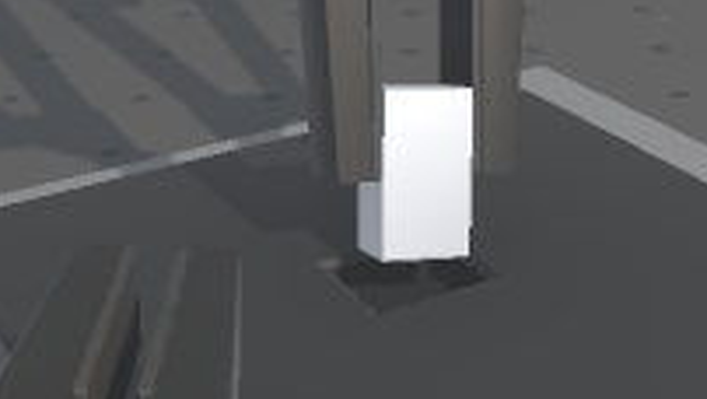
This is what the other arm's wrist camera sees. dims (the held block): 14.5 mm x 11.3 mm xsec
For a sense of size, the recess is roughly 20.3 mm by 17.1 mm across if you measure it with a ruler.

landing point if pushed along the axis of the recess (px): (413, 267)

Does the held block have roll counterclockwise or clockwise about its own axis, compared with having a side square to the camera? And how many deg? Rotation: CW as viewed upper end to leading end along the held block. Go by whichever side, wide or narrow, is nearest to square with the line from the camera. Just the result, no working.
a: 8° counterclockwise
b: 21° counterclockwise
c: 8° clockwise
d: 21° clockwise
b
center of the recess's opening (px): (407, 269)
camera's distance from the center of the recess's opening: 20.8 cm
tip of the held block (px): (413, 253)

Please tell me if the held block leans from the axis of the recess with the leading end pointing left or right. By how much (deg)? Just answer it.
left, 2°
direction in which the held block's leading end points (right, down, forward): [-0.01, 0.99, 0.17]
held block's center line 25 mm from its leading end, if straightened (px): (411, 107)
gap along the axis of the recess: 3 mm

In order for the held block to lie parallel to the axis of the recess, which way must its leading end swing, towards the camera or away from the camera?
away

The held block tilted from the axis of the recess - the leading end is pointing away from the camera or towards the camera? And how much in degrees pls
towards, 18°

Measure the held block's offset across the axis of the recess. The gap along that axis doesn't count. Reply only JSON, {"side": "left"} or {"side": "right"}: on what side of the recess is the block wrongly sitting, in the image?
{"side": "right"}
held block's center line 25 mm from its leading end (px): (415, 96)
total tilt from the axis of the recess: 18°
